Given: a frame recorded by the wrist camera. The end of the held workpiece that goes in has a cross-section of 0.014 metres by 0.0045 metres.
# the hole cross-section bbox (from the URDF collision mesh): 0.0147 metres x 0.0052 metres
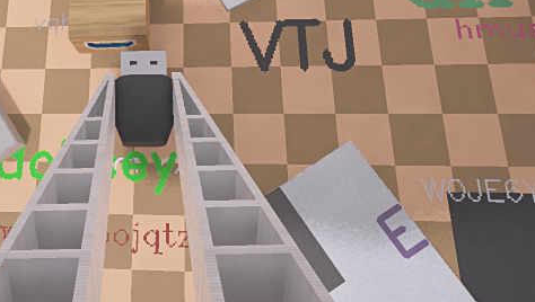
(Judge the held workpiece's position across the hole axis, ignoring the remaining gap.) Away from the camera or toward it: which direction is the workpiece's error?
Toward the camera.
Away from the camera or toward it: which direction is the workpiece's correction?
Away from the camera.
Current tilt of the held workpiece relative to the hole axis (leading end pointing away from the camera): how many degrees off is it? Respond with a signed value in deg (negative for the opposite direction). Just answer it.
5
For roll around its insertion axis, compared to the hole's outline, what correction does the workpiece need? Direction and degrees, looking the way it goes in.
Counterclockwise 5°
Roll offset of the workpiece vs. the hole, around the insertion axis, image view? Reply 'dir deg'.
cw 5
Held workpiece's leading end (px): (143, 53)
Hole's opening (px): (110, 44)
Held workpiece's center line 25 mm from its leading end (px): (144, 130)
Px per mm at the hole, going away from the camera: 1.1
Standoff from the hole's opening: 3.5 mm
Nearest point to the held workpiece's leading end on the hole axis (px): (110, 54)
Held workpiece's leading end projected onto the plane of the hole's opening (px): (143, 42)
